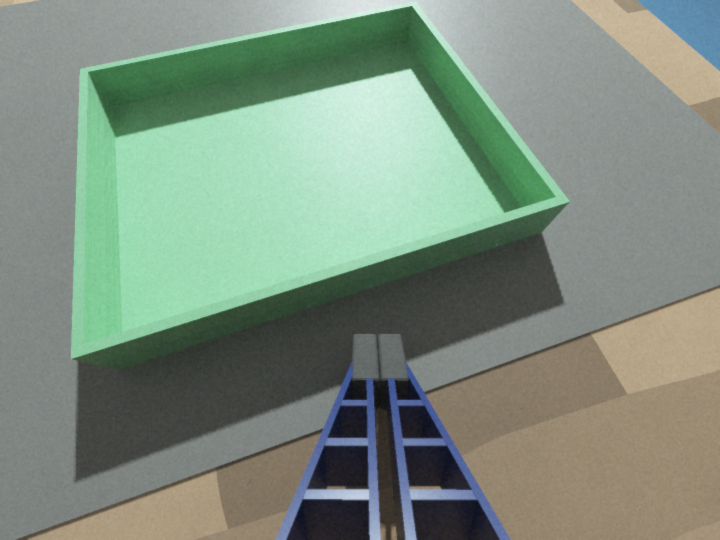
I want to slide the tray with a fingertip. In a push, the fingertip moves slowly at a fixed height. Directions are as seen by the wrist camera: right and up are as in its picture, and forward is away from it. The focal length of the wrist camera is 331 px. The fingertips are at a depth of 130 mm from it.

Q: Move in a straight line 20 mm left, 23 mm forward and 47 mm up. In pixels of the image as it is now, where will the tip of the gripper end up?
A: [330, 235]

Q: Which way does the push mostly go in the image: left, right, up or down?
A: up

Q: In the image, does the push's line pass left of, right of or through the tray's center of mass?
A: Through it

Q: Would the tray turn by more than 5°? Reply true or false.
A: false

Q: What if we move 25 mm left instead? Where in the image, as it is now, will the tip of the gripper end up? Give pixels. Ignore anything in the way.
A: [312, 348]
